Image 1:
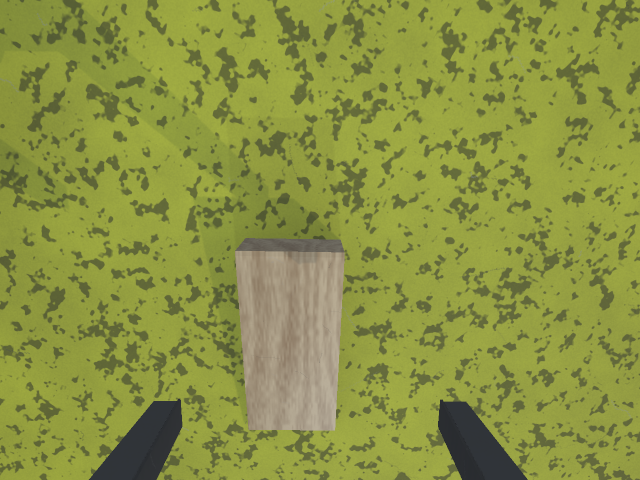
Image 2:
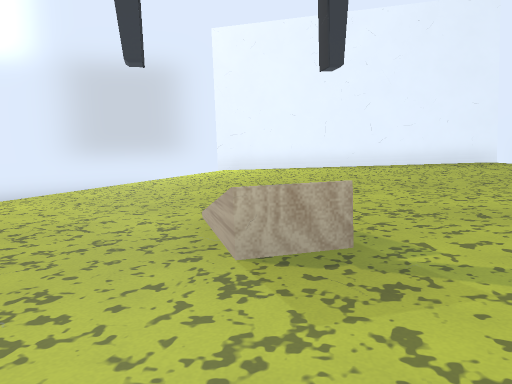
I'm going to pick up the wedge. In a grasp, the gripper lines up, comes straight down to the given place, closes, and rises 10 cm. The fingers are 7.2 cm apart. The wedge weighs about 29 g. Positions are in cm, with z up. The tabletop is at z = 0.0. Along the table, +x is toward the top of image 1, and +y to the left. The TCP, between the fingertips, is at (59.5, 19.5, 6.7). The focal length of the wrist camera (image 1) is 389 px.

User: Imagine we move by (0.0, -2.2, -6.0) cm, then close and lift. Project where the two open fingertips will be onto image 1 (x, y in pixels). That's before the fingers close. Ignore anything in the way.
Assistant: (278, 322) and (445, 323)

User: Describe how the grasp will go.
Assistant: A finger hits the wedge on the way in.

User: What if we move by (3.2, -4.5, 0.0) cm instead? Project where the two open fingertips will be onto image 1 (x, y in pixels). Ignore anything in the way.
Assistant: (346, 302) and (616, 304)

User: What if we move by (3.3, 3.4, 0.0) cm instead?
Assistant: (39, 301) and (316, 303)

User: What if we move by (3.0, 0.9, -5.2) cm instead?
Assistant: (196, 260) and (378, 261)

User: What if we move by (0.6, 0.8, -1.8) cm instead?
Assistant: (172, 361) and (396, 362)

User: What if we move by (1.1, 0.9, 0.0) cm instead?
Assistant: (144, 375) and (407, 376)
